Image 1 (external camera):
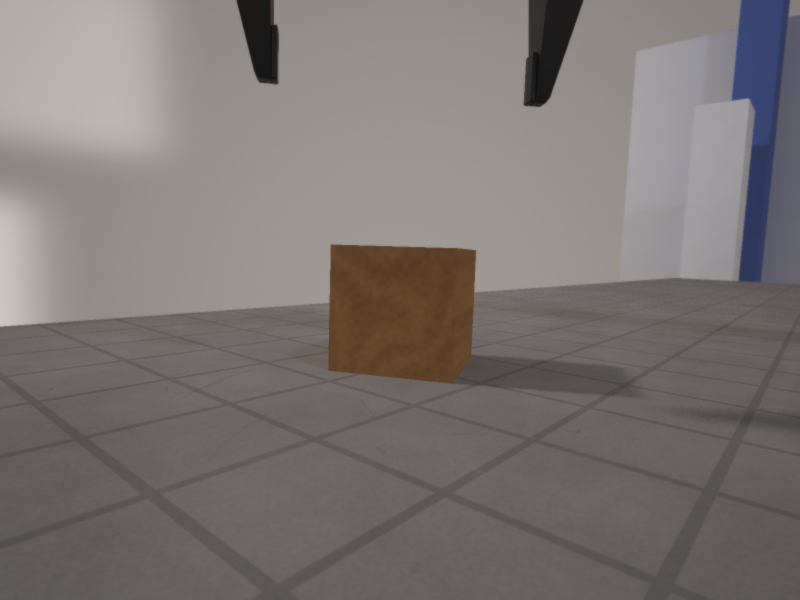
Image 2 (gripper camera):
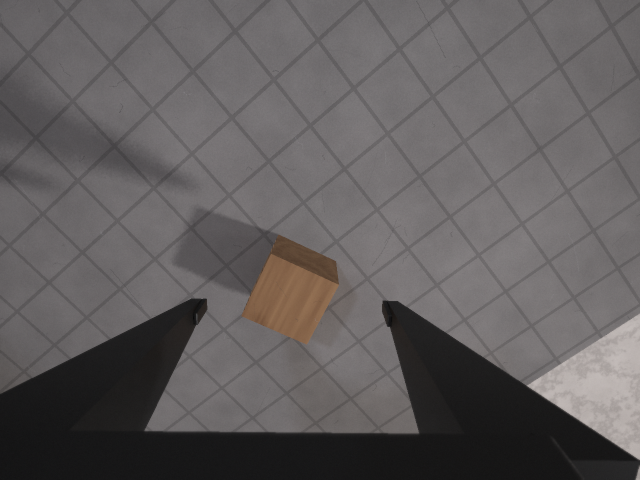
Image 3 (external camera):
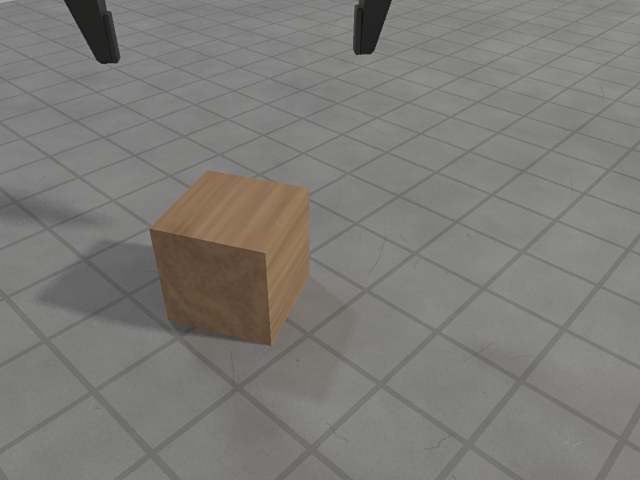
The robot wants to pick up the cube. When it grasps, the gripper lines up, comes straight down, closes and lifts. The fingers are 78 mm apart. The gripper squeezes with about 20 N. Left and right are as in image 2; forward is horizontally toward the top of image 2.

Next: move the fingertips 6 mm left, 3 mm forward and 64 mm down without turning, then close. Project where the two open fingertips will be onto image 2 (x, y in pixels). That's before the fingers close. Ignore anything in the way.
(226, 254) and (356, 255)

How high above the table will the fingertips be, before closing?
25 mm

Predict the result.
It slips out as the fingers close.

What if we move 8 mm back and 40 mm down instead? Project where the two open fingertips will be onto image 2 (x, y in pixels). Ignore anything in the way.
(228, 286) and (370, 287)

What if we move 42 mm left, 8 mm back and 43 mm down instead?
(154, 283) and (294, 285)

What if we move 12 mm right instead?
(235, 303) and (409, 305)

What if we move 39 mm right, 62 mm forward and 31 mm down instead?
(295, 157) and (458, 160)
